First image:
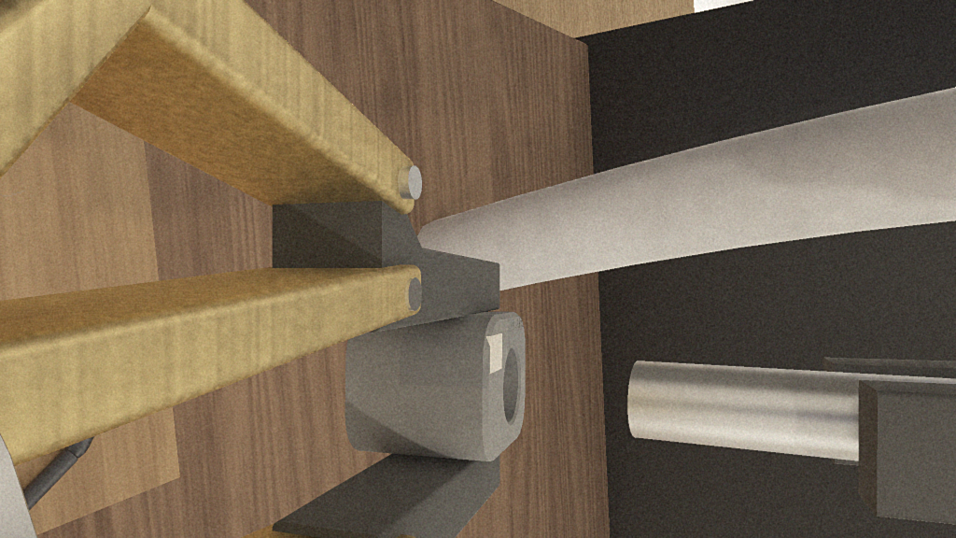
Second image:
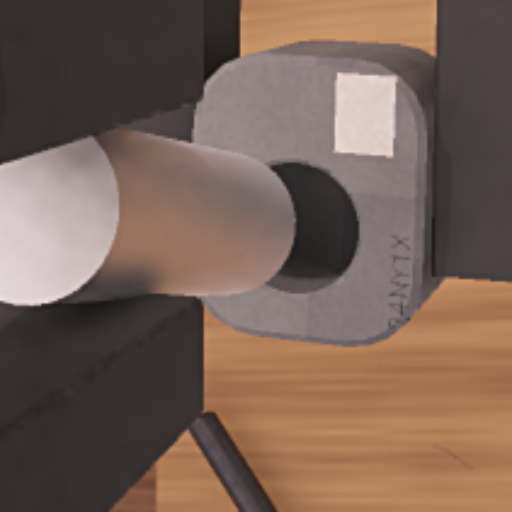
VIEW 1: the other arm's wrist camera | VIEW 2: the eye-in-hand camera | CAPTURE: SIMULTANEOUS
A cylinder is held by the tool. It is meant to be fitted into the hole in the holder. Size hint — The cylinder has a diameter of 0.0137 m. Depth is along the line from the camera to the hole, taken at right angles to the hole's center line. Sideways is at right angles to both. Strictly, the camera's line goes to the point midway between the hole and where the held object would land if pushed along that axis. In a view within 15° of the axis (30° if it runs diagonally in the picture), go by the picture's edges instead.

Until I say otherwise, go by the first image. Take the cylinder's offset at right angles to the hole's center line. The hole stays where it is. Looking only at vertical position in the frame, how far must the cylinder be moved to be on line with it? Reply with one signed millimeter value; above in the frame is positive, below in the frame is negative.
+1.4 mm
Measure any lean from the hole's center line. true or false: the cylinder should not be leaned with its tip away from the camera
true
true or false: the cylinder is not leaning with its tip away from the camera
false
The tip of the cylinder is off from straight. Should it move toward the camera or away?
toward
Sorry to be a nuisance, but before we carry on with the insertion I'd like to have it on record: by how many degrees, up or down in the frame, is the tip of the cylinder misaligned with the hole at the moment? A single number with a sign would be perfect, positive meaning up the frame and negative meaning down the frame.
+2°
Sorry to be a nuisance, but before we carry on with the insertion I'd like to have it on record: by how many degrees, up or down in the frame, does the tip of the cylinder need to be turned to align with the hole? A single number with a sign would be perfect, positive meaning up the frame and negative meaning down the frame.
-2°
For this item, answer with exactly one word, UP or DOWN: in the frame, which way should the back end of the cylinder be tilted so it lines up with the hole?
UP
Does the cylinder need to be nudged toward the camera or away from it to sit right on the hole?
Away from it
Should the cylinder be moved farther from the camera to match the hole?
Yes
